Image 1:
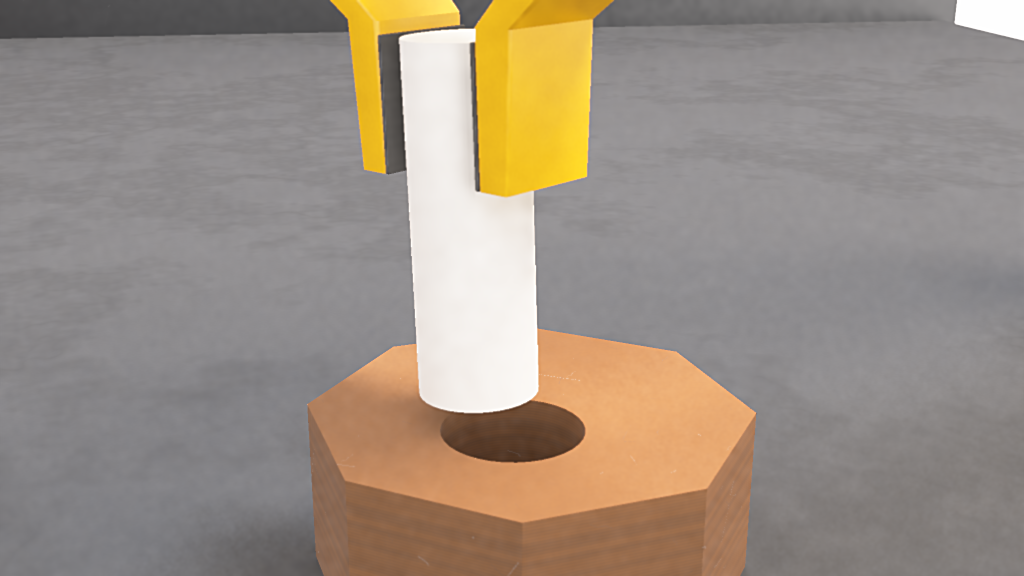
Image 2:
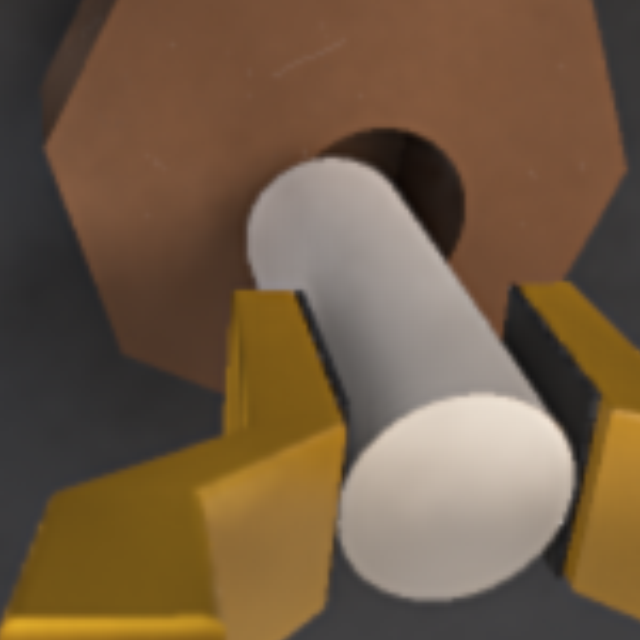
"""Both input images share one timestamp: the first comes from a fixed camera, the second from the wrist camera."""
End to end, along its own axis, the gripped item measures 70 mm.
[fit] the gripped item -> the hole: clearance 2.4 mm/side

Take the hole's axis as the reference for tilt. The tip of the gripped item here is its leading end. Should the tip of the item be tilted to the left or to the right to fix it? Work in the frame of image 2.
The tip should be tilted to the left.

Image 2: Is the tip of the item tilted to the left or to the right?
The tip is tilted to the right.

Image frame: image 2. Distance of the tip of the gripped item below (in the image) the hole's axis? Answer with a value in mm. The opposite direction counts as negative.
0

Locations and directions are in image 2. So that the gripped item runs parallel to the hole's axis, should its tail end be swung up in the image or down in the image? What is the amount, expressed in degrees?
0°

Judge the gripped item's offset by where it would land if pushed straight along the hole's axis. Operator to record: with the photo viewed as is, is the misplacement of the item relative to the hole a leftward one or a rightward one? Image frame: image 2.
Leftward

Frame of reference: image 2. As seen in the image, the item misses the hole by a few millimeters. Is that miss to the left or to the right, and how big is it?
To the left, 9 mm
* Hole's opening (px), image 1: (512, 429)
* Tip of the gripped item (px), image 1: (478, 388)
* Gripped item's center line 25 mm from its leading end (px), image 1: (474, 270)
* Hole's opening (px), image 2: (377, 218)
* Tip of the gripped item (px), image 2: (326, 236)
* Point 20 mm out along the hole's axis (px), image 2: (415, 269)
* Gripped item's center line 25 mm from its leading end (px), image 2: (363, 307)
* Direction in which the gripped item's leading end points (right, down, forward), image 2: [0.00, -0.29, 0.96]
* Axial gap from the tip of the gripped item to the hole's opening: 6 mm
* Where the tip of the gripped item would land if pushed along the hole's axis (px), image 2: (318, 221)
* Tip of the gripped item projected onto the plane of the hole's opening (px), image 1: (479, 415)
